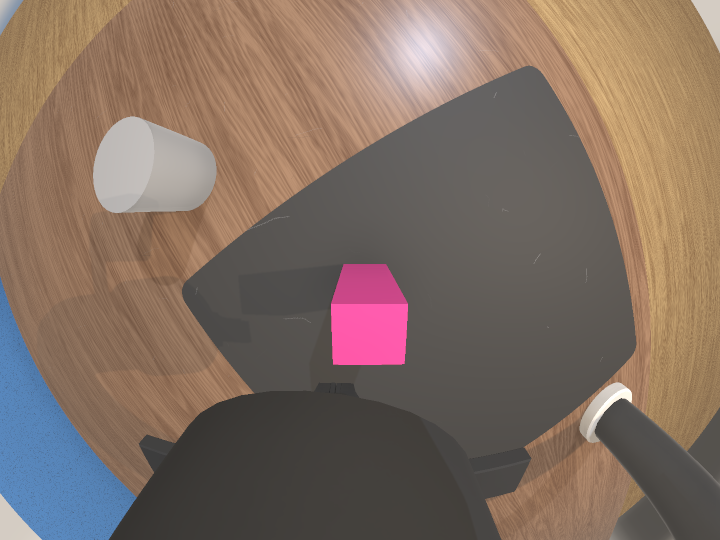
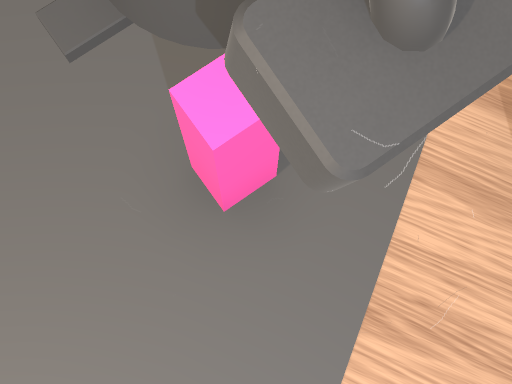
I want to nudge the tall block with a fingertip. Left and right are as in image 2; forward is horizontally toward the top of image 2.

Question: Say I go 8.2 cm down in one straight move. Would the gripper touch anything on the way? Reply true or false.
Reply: true
